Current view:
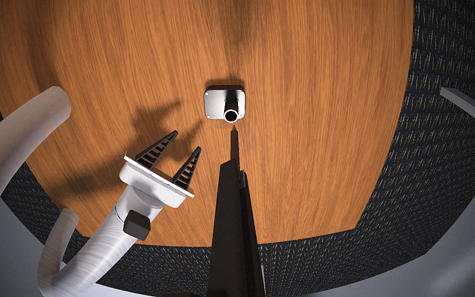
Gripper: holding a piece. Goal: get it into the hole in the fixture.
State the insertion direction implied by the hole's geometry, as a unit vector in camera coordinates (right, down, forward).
[-0.01, -0.57, 0.82]
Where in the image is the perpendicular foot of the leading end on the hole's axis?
[230, 123]
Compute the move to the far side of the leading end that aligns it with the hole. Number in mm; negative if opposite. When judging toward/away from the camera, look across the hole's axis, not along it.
-2
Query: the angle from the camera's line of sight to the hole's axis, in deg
25 deg
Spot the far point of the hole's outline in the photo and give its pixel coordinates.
[231, 121]
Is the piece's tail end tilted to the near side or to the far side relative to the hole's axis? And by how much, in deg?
0 deg
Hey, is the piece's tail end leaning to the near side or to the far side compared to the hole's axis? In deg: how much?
0 deg
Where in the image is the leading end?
[234, 125]
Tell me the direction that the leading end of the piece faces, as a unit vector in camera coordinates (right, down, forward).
[-0.02, -0.57, 0.82]
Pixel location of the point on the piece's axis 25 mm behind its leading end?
[234, 135]
